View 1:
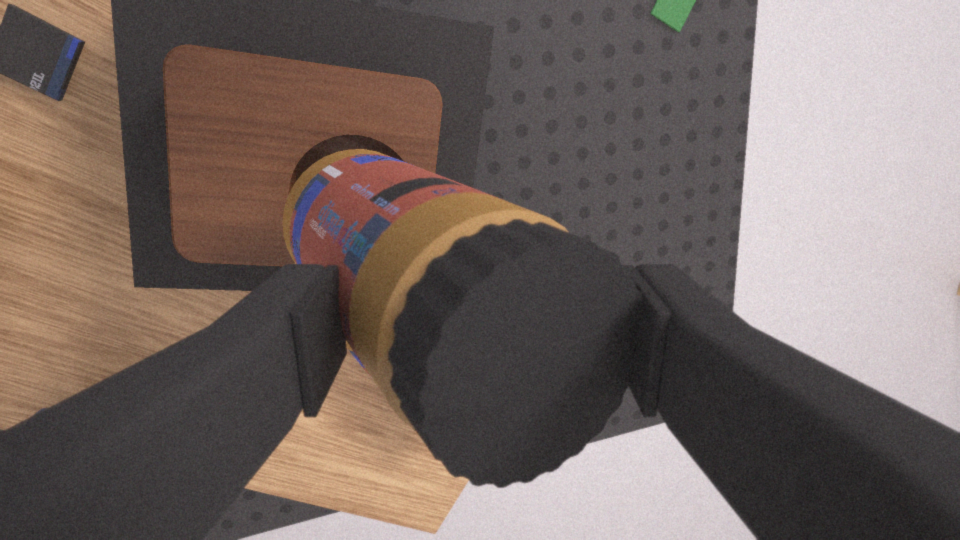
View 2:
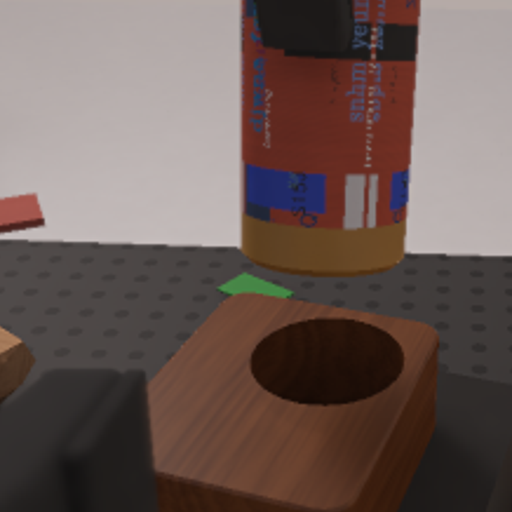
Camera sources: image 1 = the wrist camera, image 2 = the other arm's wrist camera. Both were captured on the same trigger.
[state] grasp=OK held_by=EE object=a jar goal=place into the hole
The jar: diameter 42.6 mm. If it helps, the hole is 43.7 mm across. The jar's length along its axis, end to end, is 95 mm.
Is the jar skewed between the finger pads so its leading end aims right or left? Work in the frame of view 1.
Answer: Left

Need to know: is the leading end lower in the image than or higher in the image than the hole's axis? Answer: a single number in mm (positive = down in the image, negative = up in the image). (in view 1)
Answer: 0

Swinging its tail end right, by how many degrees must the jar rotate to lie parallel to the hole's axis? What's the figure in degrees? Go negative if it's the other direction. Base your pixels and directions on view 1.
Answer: -15

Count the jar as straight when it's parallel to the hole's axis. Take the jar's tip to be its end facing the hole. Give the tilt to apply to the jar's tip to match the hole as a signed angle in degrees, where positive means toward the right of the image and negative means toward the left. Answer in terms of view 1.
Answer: +15°

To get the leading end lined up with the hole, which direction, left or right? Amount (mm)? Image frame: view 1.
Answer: 0 mm

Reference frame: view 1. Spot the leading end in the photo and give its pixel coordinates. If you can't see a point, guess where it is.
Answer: (356, 221)

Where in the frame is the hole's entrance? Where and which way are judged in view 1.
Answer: (354, 198)

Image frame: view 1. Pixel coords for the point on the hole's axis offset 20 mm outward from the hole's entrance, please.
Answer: (355, 211)

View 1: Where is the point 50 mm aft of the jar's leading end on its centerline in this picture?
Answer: (424, 274)

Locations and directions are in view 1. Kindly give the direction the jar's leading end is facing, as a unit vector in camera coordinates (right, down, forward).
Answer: [-0.49, -0.31, 0.82]

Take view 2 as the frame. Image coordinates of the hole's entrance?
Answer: (327, 358)

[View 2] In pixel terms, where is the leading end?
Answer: (323, 258)

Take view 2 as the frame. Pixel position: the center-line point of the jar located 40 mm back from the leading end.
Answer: (328, 99)

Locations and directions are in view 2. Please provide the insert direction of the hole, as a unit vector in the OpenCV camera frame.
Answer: [0.00, 0.81, 0.58]

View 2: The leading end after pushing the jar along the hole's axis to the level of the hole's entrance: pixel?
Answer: (327, 358)

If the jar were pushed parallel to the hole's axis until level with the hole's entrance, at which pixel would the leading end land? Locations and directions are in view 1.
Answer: (354, 198)
